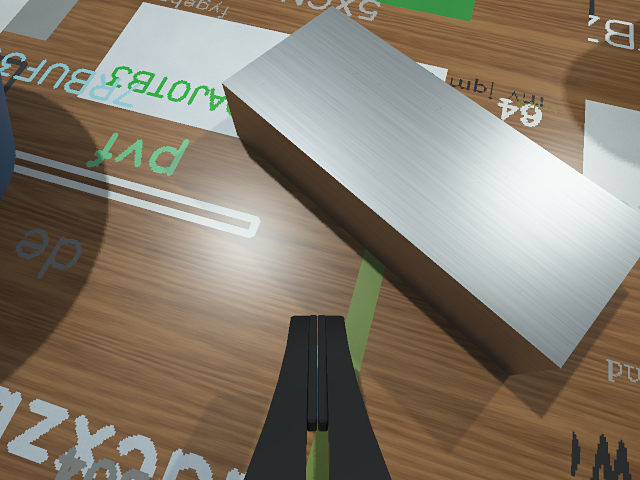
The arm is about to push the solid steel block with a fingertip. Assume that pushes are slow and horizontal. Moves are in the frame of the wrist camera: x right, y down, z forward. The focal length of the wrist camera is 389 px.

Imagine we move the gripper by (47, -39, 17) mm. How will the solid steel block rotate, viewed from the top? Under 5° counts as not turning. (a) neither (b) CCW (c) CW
b

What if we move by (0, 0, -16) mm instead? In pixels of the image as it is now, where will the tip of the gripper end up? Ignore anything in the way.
(318, 331)
